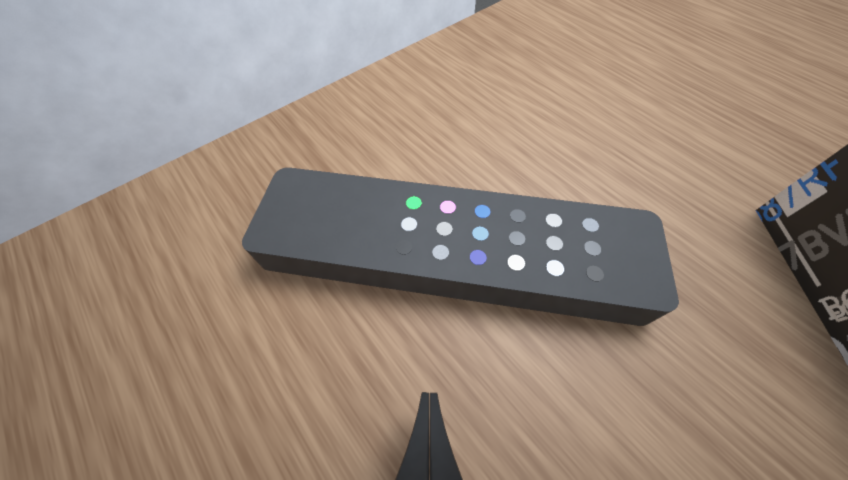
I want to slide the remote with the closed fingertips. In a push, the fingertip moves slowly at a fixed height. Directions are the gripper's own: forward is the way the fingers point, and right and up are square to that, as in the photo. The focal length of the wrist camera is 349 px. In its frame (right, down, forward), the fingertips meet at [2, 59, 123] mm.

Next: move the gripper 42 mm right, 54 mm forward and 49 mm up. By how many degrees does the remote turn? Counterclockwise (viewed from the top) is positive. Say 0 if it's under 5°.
21

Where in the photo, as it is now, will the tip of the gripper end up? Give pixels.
[522, 232]

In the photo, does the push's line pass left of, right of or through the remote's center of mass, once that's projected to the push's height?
Right of it

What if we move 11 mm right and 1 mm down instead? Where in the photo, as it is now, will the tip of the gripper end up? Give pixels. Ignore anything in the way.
[459, 412]
